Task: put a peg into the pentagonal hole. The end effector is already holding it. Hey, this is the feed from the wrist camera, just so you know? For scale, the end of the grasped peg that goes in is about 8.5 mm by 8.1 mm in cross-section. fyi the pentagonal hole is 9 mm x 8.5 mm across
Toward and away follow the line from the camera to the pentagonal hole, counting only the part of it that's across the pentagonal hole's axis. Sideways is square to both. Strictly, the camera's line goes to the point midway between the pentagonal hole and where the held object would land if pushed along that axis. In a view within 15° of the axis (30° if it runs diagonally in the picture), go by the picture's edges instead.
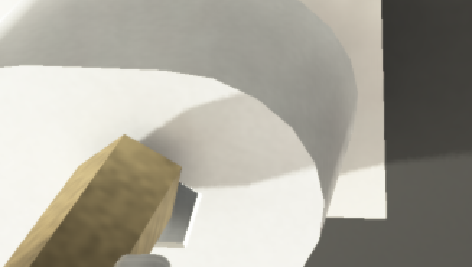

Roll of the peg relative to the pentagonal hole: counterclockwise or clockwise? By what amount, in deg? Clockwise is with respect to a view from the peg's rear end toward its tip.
3 degrees counterclockwise
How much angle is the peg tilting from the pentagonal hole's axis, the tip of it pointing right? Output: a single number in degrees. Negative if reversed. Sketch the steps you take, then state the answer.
Tip at (134, 178)
10 mm back along its center line: (81, 259)
If it were straight, that would be at (86, 261)
The difference has a component of 5.8 px left
At about 14.0 px/mm, that's 5.8 / 14.0 = 0.4 mm
Its rear end leans asin(0.4 / 10) = 2° that way, so its tip points right
Final answer: +2
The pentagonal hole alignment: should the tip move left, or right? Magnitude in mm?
1.9 mm right
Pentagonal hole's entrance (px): (145, 208)
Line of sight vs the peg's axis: 41 degrees
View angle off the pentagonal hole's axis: 42 degrees
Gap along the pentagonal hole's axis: 1.3 mm
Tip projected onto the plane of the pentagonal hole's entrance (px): (139, 169)
